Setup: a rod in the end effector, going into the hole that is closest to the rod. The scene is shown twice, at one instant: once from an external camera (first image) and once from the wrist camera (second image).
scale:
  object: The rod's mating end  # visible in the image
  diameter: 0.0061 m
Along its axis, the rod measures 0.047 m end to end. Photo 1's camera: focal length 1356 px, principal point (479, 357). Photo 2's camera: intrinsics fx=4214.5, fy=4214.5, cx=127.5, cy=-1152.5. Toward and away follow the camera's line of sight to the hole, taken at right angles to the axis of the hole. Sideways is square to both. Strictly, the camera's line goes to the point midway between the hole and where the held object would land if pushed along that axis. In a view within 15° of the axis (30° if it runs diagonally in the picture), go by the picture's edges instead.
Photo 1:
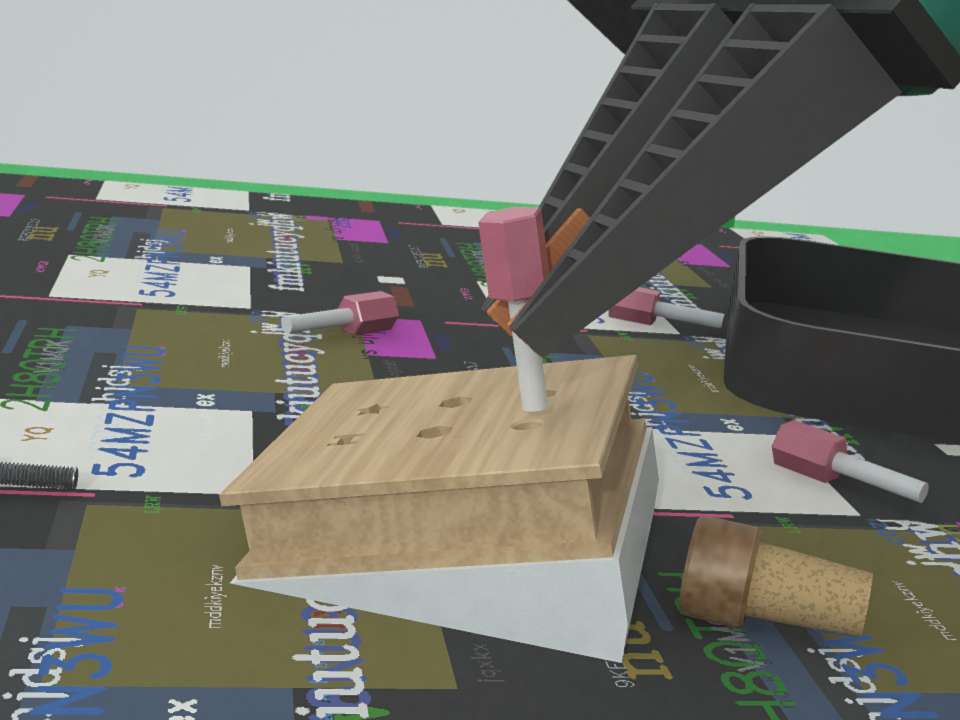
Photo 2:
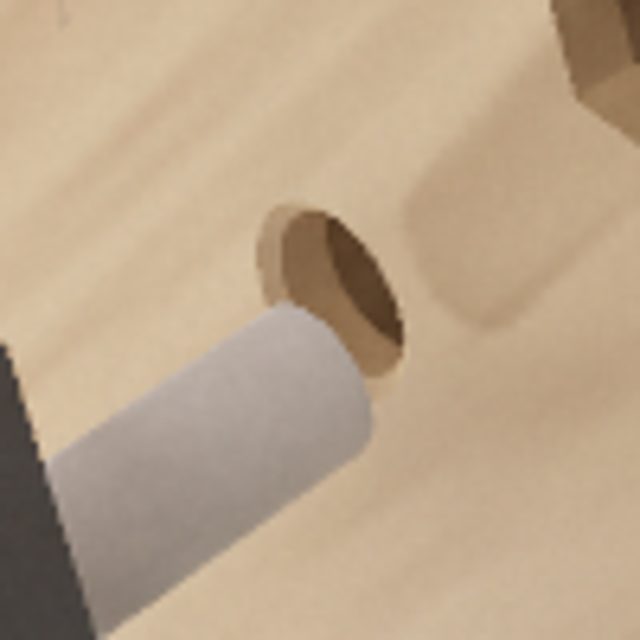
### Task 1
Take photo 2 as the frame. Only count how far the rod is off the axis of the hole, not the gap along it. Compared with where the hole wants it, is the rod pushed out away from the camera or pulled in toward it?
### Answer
Pulled in
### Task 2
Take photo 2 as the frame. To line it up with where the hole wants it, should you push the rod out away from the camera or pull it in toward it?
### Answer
Push out
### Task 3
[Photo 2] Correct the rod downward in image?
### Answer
No
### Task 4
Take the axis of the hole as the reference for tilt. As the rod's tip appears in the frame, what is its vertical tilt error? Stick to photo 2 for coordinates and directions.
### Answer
Tip tilted up
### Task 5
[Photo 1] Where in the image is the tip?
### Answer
(535, 406)
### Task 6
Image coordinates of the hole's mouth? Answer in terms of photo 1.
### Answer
(527, 424)
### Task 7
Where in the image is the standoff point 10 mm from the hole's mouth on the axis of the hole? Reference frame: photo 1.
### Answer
(521, 383)
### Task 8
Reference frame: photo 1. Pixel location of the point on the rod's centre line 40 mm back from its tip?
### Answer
(513, 242)
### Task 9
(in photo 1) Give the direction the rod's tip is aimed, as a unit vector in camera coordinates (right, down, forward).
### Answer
[0.14, 0.94, 0.30]
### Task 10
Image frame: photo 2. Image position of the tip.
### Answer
(315, 380)
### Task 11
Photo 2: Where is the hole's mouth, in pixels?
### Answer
(329, 301)
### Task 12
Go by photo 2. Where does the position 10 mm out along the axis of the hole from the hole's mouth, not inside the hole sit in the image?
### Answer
(138, 422)
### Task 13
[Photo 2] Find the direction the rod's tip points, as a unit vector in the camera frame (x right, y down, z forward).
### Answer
[0.74, -0.27, 0.62]
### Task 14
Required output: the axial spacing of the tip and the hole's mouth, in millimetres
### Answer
3.6 mm
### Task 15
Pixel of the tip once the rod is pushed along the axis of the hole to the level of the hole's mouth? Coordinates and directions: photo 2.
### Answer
(381, 337)
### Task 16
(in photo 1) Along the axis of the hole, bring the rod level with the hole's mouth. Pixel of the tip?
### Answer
(537, 421)
